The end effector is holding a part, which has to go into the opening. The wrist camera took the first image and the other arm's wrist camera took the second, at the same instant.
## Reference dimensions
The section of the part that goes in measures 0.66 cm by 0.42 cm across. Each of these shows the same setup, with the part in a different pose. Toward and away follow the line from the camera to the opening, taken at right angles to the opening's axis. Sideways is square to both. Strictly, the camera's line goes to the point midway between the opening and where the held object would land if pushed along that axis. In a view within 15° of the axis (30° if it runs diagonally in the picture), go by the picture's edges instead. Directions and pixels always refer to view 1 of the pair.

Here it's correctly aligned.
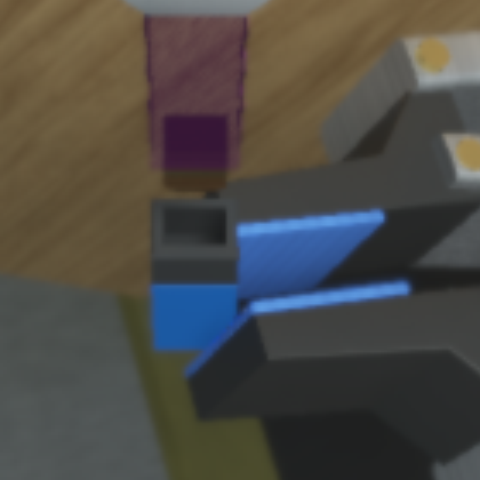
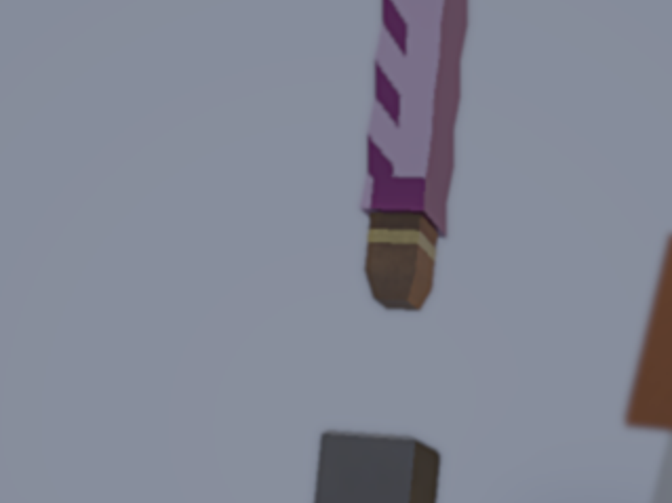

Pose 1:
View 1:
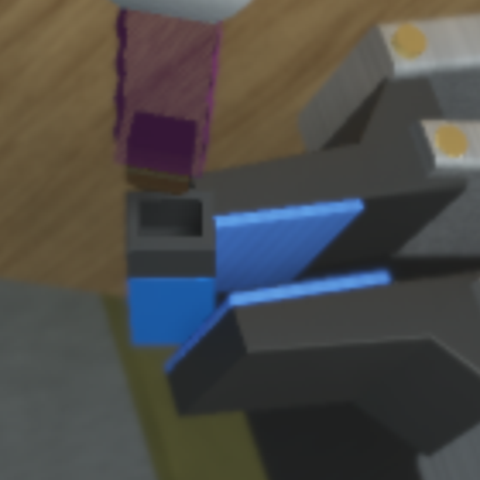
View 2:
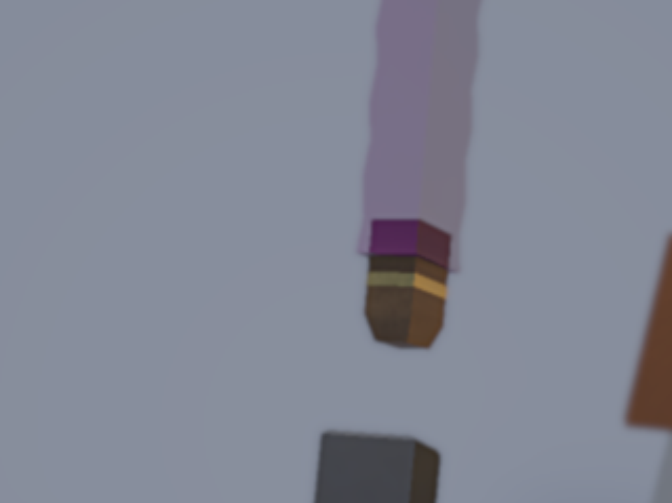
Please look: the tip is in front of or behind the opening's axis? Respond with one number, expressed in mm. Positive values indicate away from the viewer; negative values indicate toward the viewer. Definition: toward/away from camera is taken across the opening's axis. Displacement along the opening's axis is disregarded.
+0.5

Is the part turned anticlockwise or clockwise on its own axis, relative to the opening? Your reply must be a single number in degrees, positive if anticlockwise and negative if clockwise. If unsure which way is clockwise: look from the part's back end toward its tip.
-11

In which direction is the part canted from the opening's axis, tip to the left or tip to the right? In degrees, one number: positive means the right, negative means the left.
-3

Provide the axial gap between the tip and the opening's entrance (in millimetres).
7.7

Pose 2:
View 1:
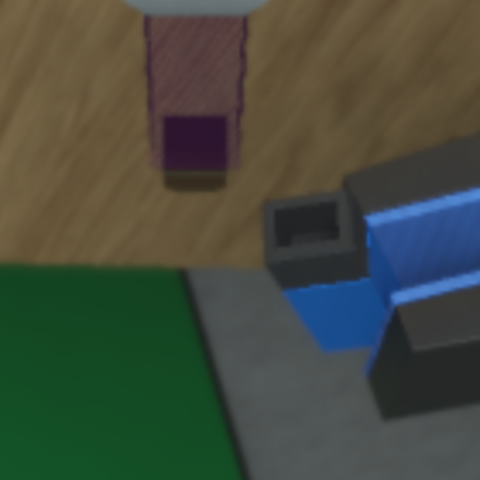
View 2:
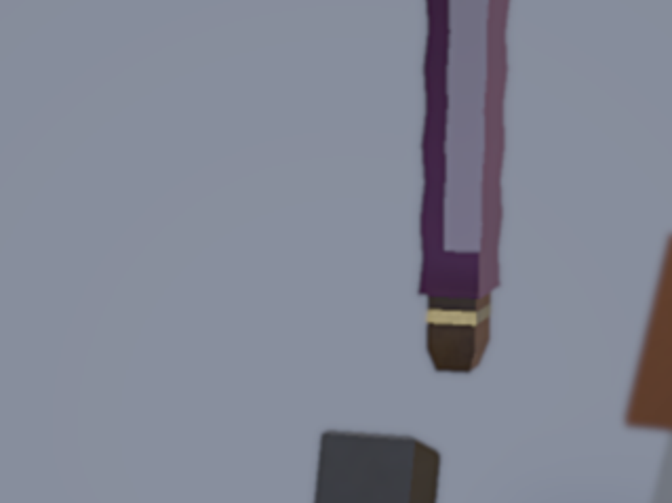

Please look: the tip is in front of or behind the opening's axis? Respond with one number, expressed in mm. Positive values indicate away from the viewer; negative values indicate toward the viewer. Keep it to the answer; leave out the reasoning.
+7.6

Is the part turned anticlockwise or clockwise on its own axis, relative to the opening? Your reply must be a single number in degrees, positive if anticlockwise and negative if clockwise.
0

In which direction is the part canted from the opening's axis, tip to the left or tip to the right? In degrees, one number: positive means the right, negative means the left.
-16

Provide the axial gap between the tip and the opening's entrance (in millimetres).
7.5

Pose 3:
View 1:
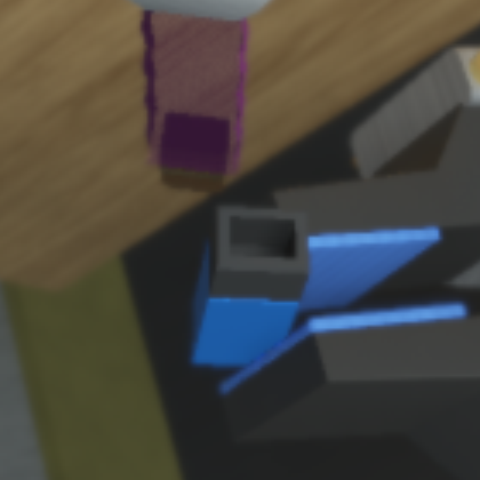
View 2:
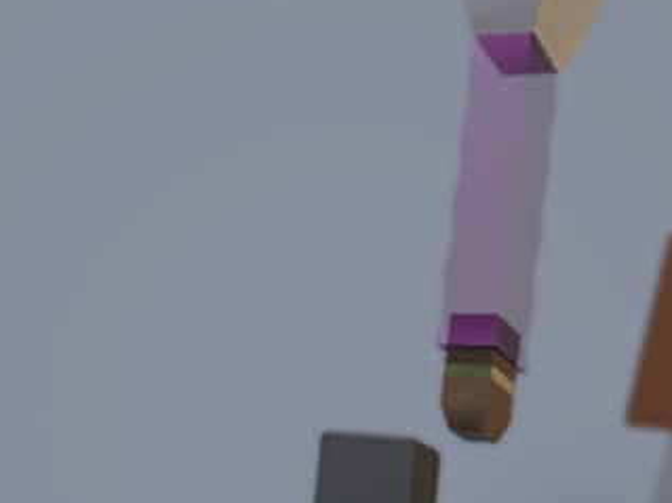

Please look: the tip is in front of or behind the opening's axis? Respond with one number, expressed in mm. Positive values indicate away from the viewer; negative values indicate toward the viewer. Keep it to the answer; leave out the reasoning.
+4.0

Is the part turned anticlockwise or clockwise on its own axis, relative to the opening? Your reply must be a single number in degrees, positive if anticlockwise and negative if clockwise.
-8

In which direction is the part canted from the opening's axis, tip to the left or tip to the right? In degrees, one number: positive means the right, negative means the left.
+5

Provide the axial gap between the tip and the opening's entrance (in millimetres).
1.4

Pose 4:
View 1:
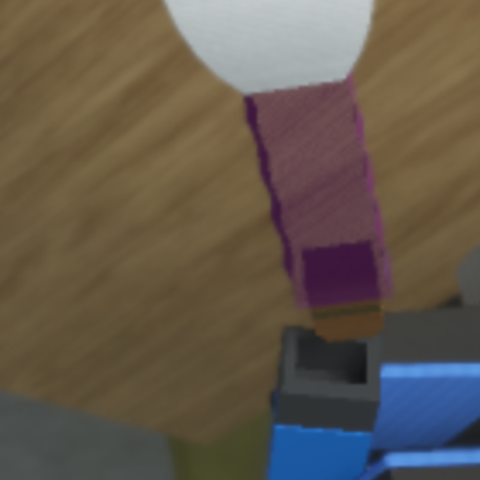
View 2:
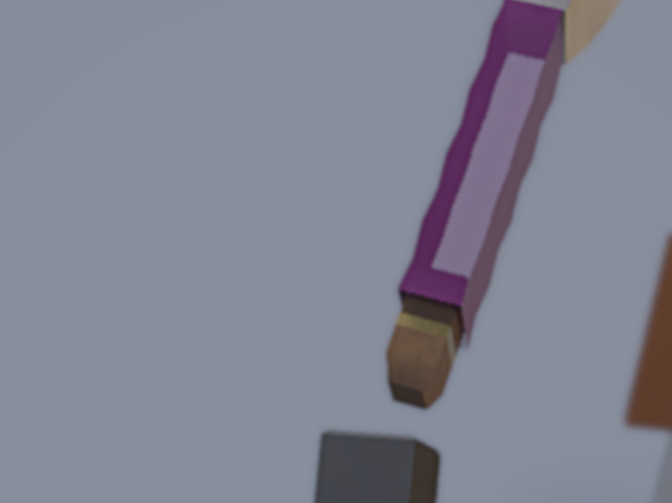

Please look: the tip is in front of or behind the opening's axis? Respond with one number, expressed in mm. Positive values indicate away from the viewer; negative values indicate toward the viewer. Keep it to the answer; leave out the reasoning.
+2.2

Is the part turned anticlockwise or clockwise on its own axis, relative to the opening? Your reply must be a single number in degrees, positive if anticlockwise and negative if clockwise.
+5

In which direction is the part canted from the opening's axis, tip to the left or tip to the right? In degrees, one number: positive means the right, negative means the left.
+15

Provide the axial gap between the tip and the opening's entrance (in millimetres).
3.3
